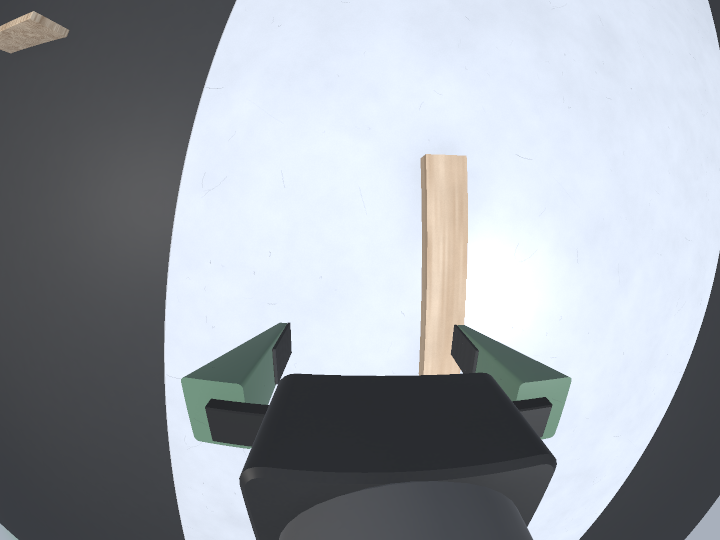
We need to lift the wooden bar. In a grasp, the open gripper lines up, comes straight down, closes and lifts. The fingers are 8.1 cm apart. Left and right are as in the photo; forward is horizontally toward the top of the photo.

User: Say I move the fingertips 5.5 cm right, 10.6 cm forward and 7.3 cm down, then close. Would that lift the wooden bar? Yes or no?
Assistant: Yes

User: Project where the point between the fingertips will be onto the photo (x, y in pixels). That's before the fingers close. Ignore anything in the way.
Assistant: [446, 151]

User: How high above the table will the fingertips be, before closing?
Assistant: 0.4 cm
